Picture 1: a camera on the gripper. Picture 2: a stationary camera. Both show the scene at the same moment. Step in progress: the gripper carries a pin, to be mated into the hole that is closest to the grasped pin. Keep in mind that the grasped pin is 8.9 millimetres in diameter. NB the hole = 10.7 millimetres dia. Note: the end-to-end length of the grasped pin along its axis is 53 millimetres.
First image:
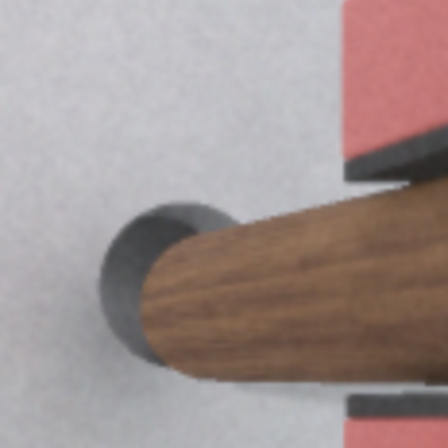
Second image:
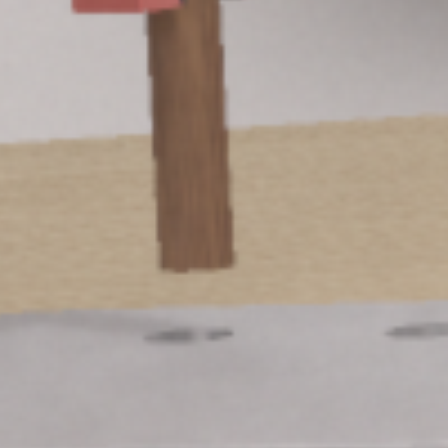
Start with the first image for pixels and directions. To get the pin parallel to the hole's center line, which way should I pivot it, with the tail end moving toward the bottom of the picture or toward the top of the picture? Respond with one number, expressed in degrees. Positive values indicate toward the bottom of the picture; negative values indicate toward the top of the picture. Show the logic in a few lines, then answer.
Tip at (214, 307)
30 mm back along its center line: (436, 283)
If it were straight, that would be at (430, 264)
The difference has a component of 19.6 px toward the bottom of the picture
At about 23.0 px/mm, that's 19.6 / 23.0 = 0.9 mm
Its tail end leans asin(0.9 / 30) = 2° that way, so its tip points toward the top of the picture
Answer: -2

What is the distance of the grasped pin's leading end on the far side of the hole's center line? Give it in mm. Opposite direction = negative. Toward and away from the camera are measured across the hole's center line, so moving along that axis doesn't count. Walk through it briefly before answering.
The first image: tip at (214, 307), hole at (183, 285)
The second image: tip at (197, 267), hole at (188, 335)
Let g be the gap along the axis, d the offset away from the first image's camera, and s the offset downward in the first image
s ≈ 1.7 mm
In the first image it looks 1.4 mm out along the axis: 0.29 g + 0.96 d - 0.02 s = 1.4
In the second image it looks 7.9 mm out along the axis: 0.99 g + 0.08 d + 0.13 s = 7.9
Solving: g = 7.8 mm, d = -0.9 mm
Answer: -0.9
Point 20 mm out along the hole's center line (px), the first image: (294, 258)
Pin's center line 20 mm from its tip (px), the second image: (187, 97)
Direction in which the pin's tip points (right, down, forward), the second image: [0.05, 1.00, -0.01]
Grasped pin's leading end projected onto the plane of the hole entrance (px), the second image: (201, 333)
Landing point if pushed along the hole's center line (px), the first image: (176, 314)
